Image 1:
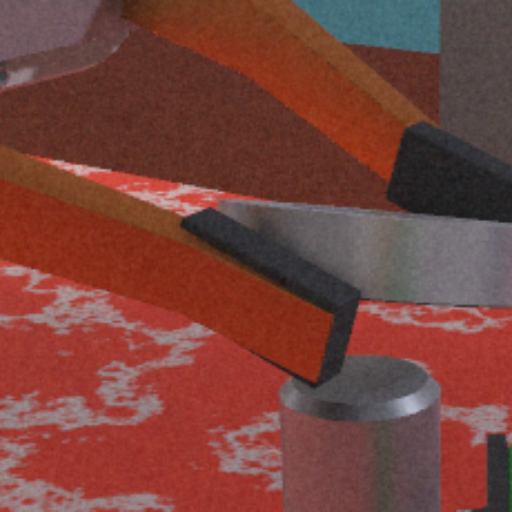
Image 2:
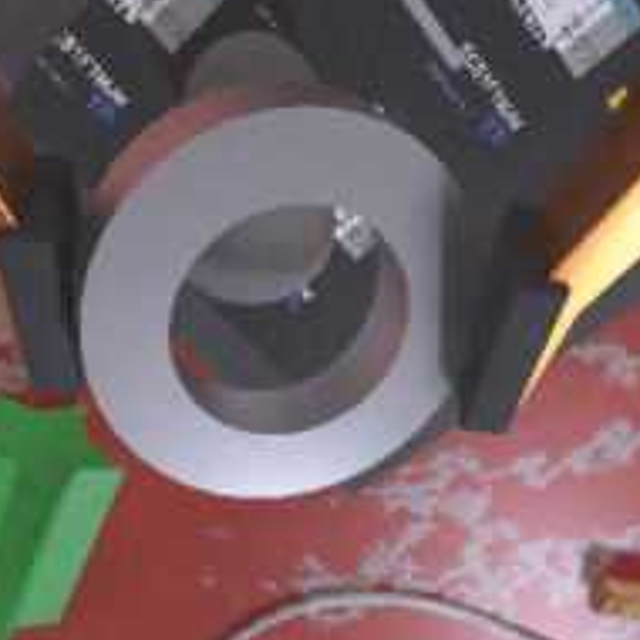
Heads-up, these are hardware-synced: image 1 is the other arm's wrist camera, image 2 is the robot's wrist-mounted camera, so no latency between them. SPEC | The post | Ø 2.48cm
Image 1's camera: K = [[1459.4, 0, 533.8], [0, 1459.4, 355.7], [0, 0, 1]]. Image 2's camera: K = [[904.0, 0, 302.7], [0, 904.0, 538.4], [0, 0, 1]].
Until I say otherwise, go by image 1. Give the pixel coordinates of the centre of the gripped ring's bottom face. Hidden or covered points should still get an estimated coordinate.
(380, 288)

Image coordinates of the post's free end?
(360, 378)

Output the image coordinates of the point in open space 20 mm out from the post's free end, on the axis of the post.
(357, 252)

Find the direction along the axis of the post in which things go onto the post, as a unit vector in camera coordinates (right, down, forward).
[-0.02, 0.94, 0.35]

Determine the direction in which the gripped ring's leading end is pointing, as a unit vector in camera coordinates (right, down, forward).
[-0.09, 0.99, 0.11]

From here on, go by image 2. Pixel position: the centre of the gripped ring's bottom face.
(269, 289)

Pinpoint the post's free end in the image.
(248, 229)

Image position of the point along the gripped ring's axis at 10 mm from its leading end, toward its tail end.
(289, 324)

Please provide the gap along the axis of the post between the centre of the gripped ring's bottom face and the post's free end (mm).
14

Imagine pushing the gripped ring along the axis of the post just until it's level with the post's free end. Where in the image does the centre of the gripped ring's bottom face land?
(269, 243)

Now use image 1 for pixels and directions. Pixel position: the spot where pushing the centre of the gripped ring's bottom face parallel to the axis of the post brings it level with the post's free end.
(381, 374)

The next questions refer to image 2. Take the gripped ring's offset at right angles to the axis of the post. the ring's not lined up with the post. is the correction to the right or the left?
to the left

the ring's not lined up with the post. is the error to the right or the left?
to the right

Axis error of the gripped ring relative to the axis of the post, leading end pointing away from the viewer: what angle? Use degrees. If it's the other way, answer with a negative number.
2

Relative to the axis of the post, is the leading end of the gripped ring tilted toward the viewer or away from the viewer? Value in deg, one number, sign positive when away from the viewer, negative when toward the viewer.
2

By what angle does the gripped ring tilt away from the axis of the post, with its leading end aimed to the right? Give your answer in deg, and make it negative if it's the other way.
-14

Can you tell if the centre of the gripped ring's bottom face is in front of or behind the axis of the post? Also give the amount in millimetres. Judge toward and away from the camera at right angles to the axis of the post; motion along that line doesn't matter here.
2 mm behind

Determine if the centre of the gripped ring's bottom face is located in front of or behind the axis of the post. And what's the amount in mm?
2 mm behind

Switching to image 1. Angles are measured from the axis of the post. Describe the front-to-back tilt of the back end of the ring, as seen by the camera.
Leaning away from the camera

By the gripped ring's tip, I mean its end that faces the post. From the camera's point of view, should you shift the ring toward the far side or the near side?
The near side

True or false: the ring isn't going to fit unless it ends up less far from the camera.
True
